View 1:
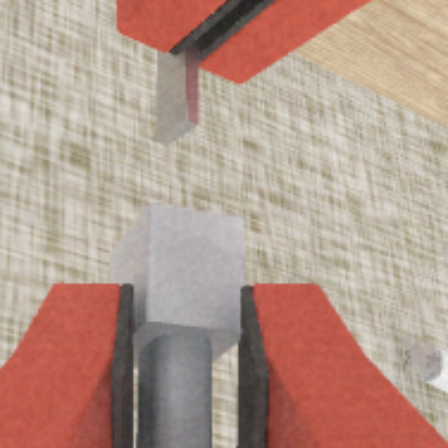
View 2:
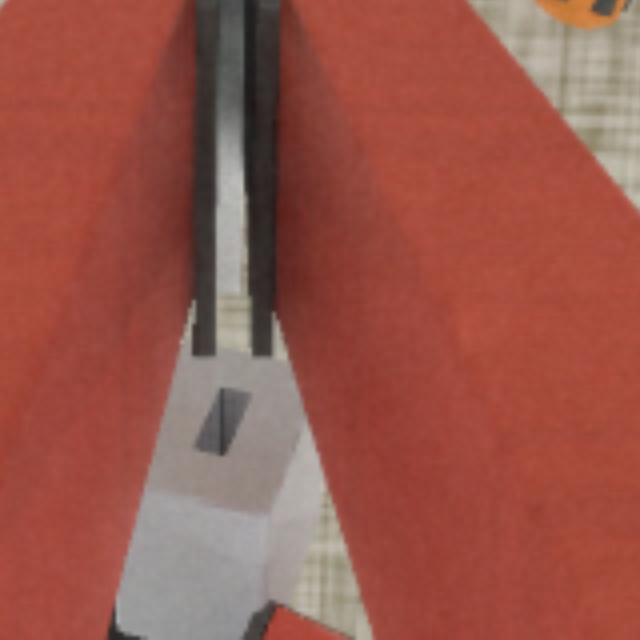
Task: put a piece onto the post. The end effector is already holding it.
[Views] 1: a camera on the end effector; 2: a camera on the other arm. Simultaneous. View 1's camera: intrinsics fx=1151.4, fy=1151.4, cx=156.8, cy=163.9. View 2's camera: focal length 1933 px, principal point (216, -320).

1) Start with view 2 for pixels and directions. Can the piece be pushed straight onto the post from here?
Not yet. Twist the piece 18° clockwise, as seen from its back end. Then guide it straight on.
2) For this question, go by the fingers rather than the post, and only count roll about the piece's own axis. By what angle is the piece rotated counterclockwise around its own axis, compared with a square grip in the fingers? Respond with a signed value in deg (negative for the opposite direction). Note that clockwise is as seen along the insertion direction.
-19
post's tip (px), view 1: (176, 132)
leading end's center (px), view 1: (174, 235)
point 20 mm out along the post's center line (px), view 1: (175, 278)
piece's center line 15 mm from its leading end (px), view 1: (174, 353)
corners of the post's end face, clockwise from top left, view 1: (154, 140), (186, 120), (199, 125), (167, 144)
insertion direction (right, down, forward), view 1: [0.02, -0.89, 0.46]
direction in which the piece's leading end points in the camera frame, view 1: [0.01, -0.89, 0.46]
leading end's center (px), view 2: (223, 420)
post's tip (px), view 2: (226, 264)
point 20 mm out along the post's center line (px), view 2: (222, 479)
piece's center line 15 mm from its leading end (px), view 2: (221, 573)
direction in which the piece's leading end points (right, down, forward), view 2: [0.01, -0.94, -0.35]
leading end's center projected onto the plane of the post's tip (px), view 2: (225, 263)
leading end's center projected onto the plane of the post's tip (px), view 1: (176, 132)
